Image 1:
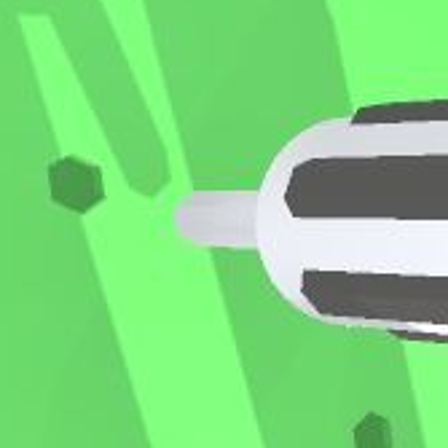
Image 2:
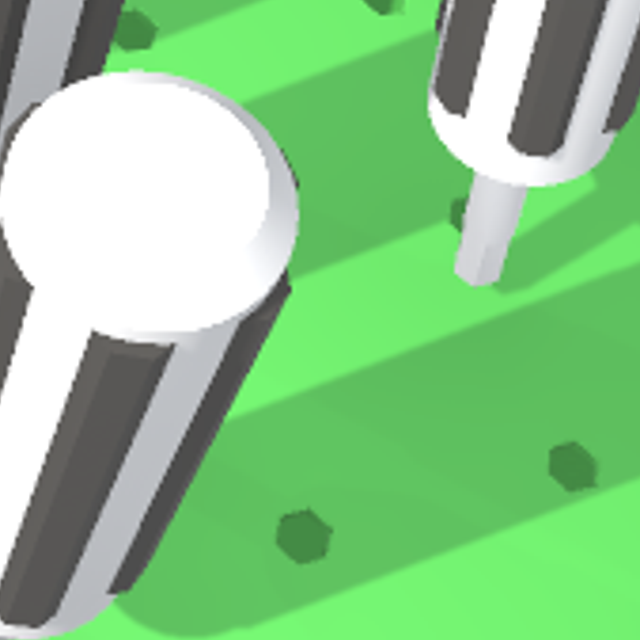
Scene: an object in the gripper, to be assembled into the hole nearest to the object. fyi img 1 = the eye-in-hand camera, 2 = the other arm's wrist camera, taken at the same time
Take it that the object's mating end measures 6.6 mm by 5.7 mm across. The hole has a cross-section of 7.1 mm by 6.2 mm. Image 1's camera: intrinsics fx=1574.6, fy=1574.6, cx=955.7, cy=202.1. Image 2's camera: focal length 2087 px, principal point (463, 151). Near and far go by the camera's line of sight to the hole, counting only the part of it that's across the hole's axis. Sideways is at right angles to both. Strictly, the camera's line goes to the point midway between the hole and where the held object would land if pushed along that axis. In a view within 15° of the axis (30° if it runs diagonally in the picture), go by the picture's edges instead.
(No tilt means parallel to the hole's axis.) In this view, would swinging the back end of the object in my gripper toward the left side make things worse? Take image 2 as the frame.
Yes
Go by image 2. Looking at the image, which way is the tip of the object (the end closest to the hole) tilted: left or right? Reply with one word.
right
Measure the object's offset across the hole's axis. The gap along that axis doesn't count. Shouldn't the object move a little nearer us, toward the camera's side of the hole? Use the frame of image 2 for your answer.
No
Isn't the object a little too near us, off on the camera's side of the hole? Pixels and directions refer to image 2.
Yes
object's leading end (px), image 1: (197, 218)
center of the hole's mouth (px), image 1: (78, 182)
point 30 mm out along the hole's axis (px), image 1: (245, 146)
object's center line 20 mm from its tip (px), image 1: (288, 219)
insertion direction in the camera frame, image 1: [-0.86, 0.12, 0.49]
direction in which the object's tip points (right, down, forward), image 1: [-0.80, 0.00, 0.60]
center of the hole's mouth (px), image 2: (474, 217)
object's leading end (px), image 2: (477, 268)
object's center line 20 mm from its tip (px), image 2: (503, 175)
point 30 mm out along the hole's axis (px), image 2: (550, 98)
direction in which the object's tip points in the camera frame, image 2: [-0.15, 0.60, 0.79]
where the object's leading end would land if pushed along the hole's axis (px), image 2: (462, 290)
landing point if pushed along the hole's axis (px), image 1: (164, 224)
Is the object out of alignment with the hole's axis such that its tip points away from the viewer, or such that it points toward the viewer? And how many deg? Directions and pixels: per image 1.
away, 9°
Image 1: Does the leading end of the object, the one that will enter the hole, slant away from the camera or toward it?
away
